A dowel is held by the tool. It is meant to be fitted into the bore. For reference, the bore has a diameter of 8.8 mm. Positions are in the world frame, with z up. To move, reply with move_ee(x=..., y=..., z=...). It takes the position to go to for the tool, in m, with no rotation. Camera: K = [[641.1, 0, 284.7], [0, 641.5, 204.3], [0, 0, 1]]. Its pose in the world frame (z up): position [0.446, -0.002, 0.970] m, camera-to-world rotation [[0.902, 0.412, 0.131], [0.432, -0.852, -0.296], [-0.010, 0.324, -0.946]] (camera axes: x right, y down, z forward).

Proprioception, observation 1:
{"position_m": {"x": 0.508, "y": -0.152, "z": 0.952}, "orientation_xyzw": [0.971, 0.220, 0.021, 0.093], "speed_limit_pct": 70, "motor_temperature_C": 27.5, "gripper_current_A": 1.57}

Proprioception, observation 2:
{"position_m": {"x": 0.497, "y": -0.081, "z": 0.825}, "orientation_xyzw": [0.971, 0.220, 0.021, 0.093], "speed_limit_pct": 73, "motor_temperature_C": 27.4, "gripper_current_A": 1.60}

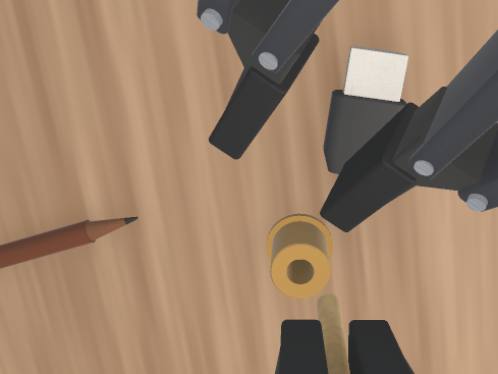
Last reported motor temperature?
27.4 C
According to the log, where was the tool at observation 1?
{"x": 0.508, "y": -0.152, "z": 0.952}
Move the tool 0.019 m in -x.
move_ee(x=0.478, y=-0.081, z=0.825)
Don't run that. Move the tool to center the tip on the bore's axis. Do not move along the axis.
move_ee(x=0.487, y=-0.079, z=0.825)
